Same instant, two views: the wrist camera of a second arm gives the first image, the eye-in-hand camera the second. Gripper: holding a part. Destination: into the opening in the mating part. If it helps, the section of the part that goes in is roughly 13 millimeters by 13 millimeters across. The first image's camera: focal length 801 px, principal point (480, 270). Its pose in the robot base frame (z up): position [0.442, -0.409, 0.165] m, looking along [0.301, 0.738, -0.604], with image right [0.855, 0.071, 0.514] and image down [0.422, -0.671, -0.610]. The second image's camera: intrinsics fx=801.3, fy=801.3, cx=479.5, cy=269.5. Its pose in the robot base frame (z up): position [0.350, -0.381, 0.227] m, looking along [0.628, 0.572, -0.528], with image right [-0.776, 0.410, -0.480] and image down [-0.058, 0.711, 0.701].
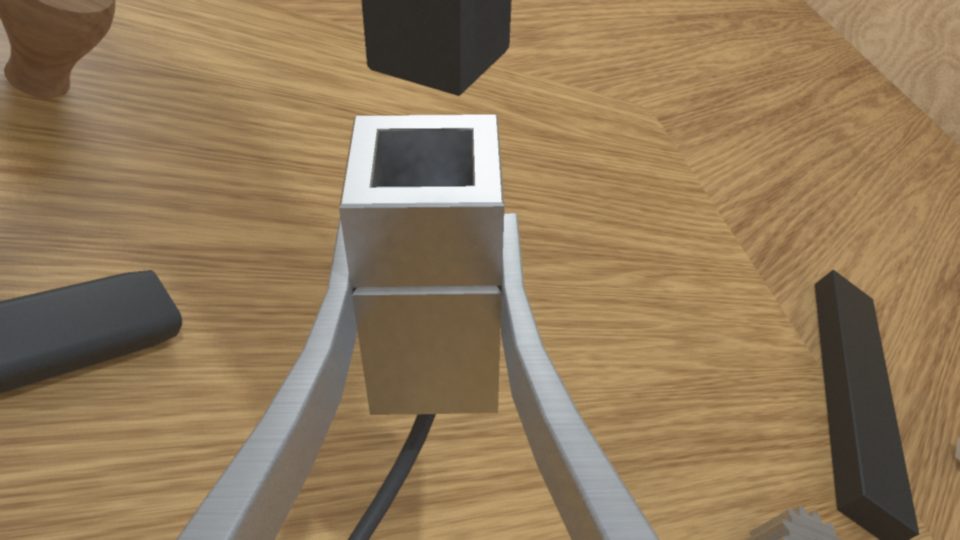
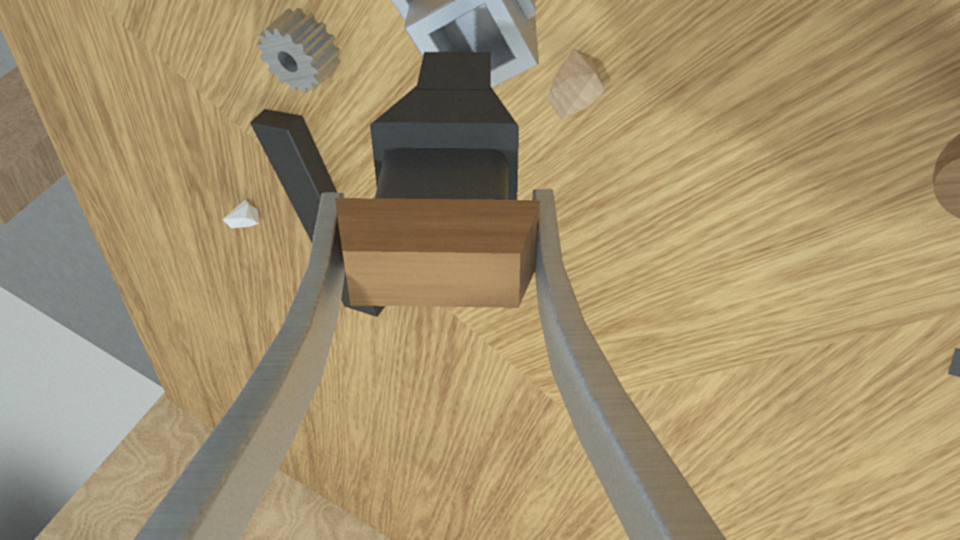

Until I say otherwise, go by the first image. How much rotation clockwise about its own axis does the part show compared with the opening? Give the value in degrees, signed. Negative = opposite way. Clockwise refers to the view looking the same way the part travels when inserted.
29
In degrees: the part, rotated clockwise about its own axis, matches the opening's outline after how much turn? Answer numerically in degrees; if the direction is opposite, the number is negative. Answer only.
-29
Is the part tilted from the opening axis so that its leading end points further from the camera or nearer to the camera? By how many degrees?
0 degrees
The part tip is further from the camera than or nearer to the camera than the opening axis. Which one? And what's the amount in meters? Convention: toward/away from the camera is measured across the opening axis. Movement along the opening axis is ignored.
nearer, 0.0002 m
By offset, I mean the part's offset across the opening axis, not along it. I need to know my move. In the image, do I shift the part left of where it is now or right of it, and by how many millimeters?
Left of it, 2.6 mm
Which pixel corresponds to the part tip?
(439, 61)
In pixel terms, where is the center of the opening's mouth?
(424, 156)
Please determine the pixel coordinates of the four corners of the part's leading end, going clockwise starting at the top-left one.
(371, 70), (422, 29), (505, 52), (459, 96)
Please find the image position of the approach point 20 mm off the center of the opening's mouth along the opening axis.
(416, 19)
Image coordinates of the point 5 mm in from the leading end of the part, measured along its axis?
(439, 23)
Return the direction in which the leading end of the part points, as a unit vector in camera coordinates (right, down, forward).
[-0.02, 0.73, 0.68]
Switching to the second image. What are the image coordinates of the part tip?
(458, 81)
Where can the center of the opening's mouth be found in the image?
(472, 46)
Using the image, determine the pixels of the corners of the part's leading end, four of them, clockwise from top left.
(425, 51), (489, 52), (489, 109), (429, 108)
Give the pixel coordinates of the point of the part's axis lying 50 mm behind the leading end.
(439, 227)
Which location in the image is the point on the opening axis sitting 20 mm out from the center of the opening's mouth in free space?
(468, 87)
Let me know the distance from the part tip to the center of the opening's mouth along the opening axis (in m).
0.0144 m
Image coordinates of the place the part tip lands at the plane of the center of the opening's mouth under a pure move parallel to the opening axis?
(461, 51)
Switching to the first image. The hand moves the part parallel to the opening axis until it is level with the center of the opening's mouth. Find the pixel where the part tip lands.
(443, 156)
